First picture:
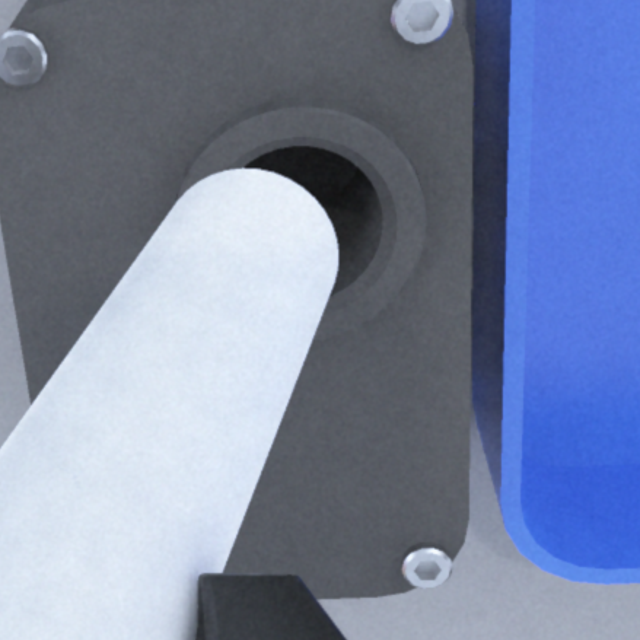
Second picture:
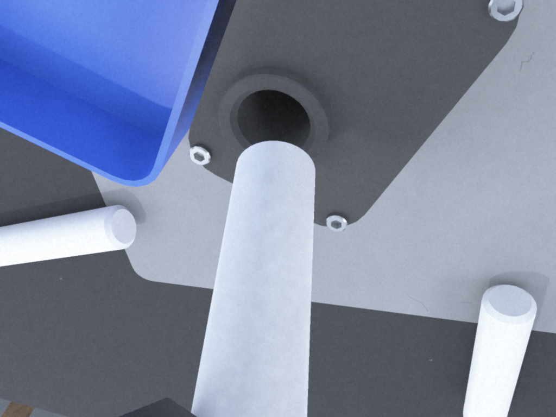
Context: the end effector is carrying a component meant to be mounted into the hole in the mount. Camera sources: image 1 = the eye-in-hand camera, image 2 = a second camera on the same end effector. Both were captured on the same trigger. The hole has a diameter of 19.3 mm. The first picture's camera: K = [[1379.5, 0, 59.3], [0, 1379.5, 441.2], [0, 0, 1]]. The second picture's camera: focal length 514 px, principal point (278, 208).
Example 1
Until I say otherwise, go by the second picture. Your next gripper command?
Tilt the component's back end 11° to the left, pivoting on its tip. Move the component 4.8 mm to the left and 2.8 mm toward the viewer. Then push it straight in.
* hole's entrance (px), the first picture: (297, 231)
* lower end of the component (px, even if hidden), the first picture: (252, 247)
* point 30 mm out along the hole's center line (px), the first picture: (305, 346)
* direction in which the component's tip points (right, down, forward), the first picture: [0.31, -0.48, 0.82]
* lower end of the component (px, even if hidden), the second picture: (276, 165)
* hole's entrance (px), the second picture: (271, 126)
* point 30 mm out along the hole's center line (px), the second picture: (236, 204)
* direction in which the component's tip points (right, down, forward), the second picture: [0.07, -0.74, 0.67]
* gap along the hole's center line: 9.9 mm
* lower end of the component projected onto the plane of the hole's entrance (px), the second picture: (285, 142)
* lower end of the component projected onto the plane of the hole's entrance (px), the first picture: (252, 215)
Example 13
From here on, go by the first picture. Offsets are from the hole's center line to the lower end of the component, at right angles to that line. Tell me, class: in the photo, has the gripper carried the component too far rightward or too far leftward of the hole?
It has carried it too far leftward.
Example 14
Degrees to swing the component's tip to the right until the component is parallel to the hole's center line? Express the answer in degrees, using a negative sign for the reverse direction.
-11
